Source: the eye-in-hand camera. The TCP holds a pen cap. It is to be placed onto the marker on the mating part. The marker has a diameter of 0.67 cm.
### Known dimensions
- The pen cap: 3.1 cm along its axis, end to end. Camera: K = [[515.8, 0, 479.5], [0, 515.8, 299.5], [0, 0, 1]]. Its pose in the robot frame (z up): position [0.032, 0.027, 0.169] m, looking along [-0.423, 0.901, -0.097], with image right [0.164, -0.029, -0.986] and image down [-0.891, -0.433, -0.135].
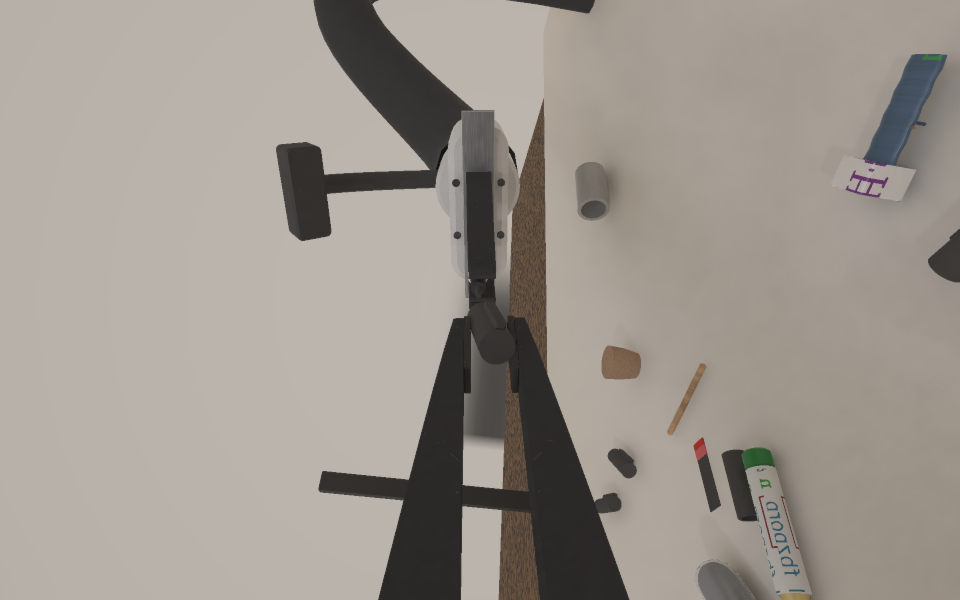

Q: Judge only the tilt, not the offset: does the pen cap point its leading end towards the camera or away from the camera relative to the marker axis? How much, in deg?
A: Away, 9°
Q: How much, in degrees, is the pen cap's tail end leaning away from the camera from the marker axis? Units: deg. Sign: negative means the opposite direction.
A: -9
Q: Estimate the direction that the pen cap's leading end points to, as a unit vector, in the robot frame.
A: [-0.18, 0.98, 0.09]
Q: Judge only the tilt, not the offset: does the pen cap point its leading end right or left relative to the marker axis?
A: Left
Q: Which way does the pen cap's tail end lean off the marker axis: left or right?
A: Right
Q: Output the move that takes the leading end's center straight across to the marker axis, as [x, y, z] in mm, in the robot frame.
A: [0.0, 0.0, 1.3]
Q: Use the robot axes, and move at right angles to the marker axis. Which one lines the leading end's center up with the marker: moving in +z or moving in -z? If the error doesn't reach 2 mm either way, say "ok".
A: ok
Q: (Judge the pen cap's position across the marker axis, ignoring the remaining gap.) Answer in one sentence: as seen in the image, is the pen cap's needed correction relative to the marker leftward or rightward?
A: Its needed correction is leftward.
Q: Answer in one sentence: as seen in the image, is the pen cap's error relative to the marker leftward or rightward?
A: Its error is rightward.
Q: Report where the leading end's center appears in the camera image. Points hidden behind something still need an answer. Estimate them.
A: (482, 317)
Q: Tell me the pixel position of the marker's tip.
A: (478, 296)
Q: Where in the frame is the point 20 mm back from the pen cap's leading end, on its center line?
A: (491, 335)
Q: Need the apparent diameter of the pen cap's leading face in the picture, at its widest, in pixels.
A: 31 px
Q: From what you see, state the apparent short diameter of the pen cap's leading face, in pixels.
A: 29 px
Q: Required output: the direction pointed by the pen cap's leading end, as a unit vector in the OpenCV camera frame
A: [-0.14, -0.27, 0.95]
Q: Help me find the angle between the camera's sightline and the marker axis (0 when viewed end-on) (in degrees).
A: 24°
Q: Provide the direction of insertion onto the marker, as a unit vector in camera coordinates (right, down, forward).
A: [-0.01, -0.42, 0.91]
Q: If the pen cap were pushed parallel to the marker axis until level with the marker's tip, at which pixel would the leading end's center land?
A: (481, 296)
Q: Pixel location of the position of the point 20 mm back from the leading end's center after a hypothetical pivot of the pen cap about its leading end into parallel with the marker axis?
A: (483, 344)
